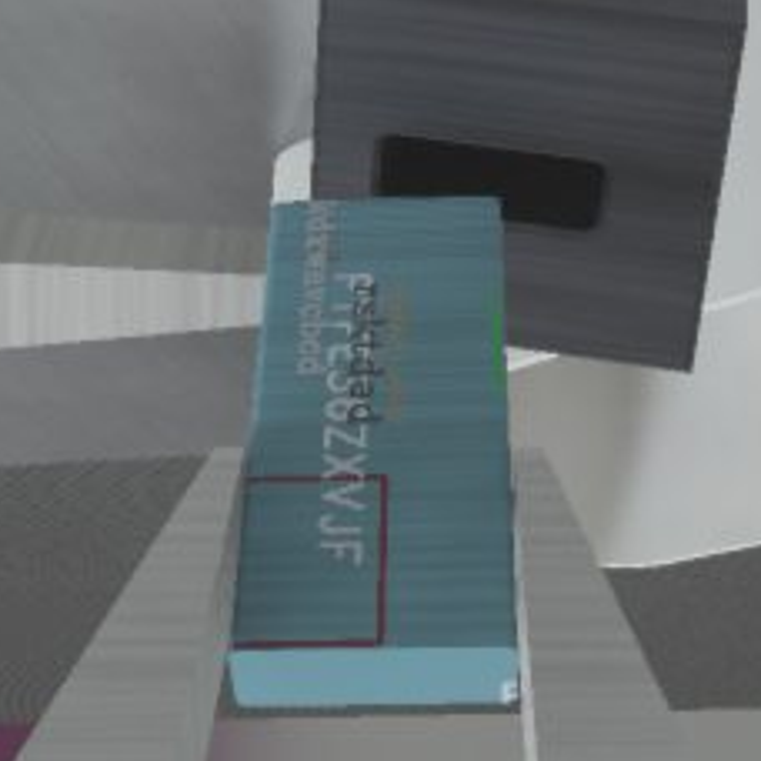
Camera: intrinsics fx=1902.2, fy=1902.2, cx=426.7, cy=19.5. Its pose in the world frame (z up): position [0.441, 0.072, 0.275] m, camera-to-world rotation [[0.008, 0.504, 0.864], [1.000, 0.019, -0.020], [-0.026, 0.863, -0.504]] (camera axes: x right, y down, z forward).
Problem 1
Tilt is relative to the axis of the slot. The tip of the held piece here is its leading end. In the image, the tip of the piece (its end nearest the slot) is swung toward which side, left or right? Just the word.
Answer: left

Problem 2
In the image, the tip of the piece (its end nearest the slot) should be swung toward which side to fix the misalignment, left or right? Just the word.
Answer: right

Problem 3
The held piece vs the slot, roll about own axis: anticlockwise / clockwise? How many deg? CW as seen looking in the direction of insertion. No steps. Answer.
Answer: 5.0° anticlockwise

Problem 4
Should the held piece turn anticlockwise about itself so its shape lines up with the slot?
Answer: No

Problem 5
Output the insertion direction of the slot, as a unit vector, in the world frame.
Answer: [0.56, 0.12, -0.82]

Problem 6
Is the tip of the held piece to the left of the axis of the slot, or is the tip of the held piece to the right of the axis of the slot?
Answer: Left

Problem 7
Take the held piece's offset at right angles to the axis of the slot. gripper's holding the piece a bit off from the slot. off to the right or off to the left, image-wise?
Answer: to the left

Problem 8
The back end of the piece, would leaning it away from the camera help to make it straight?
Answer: No

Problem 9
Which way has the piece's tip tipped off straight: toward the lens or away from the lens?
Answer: Toward the lens, by 11.4°.

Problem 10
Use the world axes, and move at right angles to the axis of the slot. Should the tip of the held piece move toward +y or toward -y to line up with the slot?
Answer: +y

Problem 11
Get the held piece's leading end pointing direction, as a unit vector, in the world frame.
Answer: [0.36, -0.02, -0.93]

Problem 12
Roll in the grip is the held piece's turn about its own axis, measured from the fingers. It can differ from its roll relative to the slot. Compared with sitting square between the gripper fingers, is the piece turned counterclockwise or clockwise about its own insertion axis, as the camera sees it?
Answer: Counterclockwise

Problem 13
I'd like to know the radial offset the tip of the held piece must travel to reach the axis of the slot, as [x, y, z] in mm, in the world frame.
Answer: [0.3, 9.4, 1.6]
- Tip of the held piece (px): (387, 227)
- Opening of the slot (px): (489, 186)
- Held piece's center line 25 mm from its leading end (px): (382, 414)
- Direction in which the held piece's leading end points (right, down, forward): [0.00, -0.63, 0.78]
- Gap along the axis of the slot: 11.9 mm
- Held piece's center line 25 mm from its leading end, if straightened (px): (344, 367)
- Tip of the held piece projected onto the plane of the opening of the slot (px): (404, 171)
